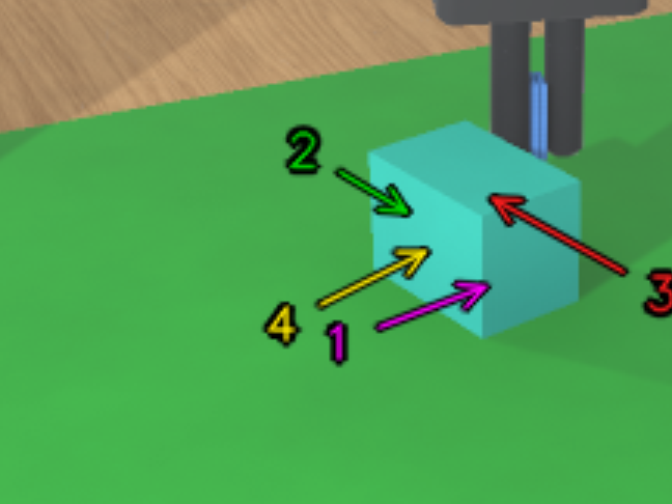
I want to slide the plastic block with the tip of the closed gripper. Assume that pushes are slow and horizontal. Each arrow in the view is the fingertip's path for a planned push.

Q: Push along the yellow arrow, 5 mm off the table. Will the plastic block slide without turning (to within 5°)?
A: No
